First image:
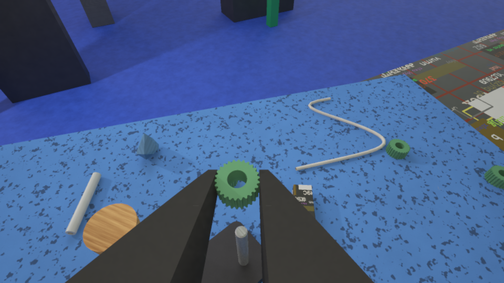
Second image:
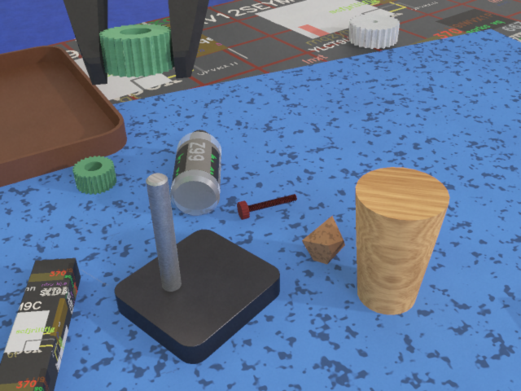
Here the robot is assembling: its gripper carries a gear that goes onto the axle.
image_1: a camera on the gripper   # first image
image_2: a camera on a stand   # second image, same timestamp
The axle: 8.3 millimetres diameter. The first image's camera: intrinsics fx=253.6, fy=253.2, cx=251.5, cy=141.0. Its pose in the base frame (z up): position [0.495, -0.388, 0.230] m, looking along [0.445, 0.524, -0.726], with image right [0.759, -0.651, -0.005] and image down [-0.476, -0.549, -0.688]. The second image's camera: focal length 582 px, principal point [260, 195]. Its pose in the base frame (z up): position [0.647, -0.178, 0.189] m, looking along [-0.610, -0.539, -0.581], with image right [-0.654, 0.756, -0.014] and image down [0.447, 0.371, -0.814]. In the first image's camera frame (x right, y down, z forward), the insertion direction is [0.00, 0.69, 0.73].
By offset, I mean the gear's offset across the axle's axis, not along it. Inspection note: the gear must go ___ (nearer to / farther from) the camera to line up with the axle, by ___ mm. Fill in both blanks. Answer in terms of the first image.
Nearer to, 3.2 mm

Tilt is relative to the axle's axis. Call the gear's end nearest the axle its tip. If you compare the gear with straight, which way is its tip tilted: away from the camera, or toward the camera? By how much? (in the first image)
Away from the camera, 7.9 degrees
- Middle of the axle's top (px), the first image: [241, 231]
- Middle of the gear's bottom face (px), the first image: [238, 188]
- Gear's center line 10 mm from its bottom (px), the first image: [237, 180]
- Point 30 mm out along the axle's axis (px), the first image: [239, 208]
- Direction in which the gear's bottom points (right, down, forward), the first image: [0.01, 0.58, 0.81]
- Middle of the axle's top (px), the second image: [156, 177]
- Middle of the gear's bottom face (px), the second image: [140, 67]
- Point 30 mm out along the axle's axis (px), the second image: [146, 106]
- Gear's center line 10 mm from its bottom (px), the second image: [136, 36]
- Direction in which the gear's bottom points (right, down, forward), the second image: [0.03, 0.89, 0.46]
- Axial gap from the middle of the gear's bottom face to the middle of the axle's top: 45.6 mm
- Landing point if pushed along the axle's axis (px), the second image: [156, 182]
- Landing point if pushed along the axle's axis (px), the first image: [241, 226]
